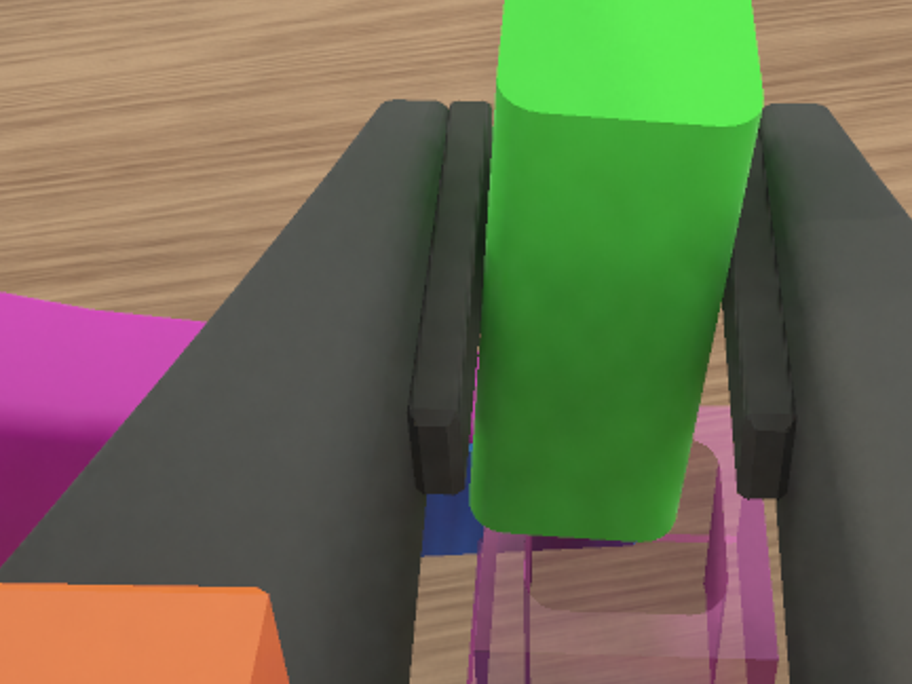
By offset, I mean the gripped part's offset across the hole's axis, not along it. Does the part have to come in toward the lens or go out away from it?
out
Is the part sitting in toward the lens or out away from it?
in
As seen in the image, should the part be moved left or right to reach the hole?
Right
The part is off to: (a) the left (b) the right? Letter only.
a
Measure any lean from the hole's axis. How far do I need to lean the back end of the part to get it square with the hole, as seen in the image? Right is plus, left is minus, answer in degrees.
-4°
